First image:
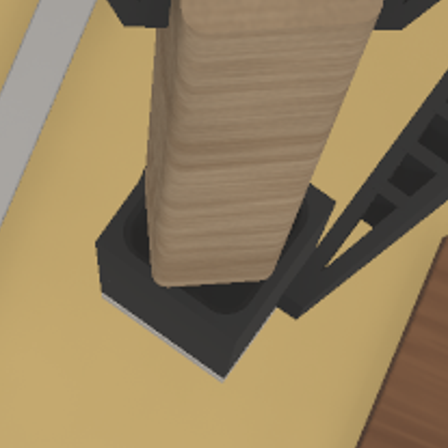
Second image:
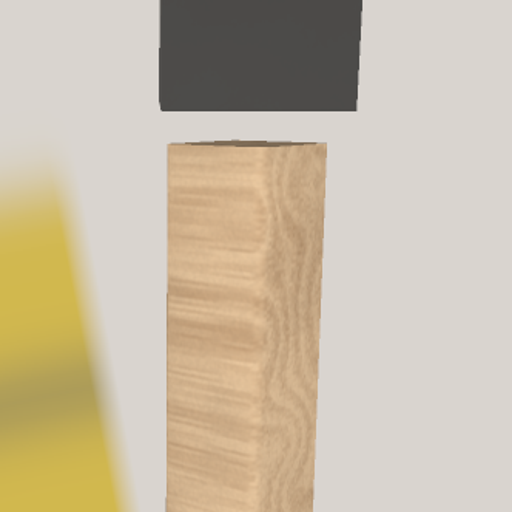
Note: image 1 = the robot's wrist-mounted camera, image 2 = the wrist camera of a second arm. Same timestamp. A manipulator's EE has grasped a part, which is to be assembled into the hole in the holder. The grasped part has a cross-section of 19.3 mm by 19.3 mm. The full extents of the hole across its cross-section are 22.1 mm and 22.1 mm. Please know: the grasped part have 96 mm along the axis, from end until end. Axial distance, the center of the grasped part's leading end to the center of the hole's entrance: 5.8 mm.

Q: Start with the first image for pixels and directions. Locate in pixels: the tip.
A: (209, 222)

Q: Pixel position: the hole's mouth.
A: (215, 221)

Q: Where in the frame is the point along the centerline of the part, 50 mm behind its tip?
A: (236, 105)

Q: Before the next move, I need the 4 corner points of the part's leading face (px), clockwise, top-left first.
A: (143, 166), (265, 157), (275, 279), (152, 288)

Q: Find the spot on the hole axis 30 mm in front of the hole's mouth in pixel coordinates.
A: (226, 166)

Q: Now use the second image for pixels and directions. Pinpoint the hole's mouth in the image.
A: (250, 106)

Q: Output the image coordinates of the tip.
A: (247, 143)

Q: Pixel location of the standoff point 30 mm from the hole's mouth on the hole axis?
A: (245, 297)

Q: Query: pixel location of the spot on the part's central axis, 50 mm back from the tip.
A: (241, 446)

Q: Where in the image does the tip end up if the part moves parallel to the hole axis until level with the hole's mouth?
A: (248, 105)

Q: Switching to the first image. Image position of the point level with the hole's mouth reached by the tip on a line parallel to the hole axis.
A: (207, 232)

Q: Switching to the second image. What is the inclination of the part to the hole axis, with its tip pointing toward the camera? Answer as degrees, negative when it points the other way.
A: -2

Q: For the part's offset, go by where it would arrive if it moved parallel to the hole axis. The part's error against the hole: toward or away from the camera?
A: Away

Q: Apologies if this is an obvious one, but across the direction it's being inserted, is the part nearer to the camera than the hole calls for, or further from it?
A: further

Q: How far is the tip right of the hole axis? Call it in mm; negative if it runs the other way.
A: -0.3

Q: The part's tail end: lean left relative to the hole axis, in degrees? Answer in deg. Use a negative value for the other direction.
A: 0

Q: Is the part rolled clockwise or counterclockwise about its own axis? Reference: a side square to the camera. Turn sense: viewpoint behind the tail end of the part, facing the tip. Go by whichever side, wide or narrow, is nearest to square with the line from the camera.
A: counterclockwise
